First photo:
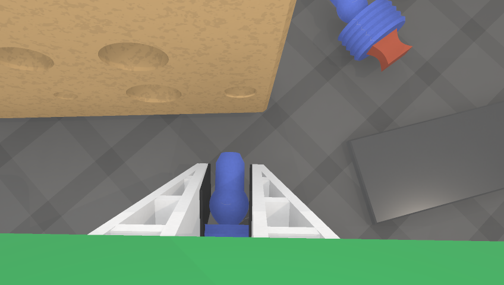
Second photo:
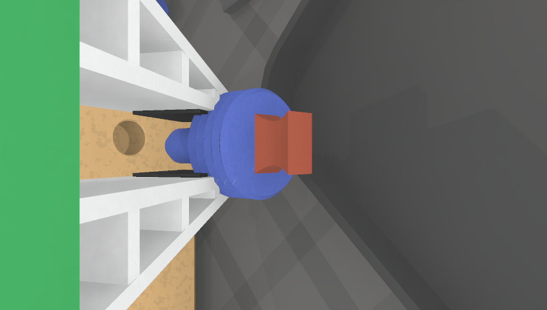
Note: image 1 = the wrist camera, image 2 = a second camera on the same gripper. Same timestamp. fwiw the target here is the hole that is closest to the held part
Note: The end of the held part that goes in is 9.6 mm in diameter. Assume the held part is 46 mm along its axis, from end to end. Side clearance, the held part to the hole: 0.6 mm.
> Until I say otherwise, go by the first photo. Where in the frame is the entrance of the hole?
(240, 92)
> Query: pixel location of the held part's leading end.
(230, 153)
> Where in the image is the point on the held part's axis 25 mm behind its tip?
(228, 229)
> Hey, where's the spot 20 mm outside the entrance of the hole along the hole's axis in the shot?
(242, 149)
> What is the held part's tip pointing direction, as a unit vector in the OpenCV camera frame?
[0.02, -0.98, 0.21]
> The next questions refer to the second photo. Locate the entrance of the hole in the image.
(130, 137)
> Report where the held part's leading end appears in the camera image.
(174, 146)
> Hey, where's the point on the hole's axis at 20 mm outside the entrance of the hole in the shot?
(166, 132)
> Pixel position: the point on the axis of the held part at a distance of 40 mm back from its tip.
(280, 143)
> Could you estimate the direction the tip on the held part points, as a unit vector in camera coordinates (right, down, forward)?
[-0.74, 0.00, 0.68]
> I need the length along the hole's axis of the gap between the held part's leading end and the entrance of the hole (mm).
21.1 mm
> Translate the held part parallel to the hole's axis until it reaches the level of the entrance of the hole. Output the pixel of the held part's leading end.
(135, 150)
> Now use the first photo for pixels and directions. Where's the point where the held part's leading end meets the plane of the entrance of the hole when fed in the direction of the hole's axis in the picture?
(228, 94)
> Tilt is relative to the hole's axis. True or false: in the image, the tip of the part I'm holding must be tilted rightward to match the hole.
False
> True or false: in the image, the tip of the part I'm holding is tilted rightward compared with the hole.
True
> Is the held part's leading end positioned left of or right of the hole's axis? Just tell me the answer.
left
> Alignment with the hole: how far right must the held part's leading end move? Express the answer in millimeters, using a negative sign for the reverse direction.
+4.0
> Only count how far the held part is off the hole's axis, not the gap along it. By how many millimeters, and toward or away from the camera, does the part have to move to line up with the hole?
1.7 mm toward the camera.
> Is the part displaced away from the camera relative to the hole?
Yes
